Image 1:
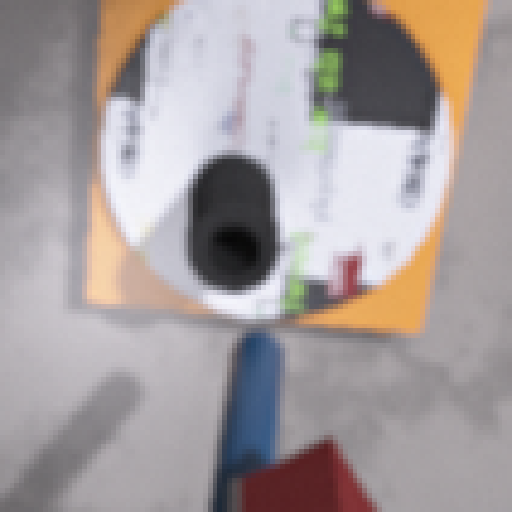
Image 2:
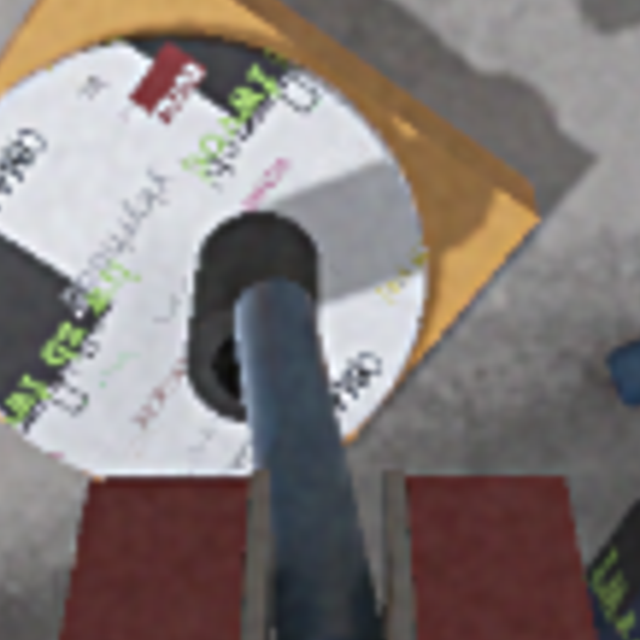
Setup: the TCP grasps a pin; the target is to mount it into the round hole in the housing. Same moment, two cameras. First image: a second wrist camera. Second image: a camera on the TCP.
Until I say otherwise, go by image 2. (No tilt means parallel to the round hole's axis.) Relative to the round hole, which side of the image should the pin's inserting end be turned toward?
Right
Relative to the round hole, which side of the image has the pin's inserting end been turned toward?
Left
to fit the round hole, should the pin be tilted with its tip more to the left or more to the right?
right
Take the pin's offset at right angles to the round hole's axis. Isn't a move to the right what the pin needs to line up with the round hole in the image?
No
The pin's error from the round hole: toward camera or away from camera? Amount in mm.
Toward camera, 12.7 mm.
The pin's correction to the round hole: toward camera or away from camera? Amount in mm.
Away from camera, 12.7 mm.
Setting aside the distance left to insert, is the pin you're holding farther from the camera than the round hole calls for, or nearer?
Nearer
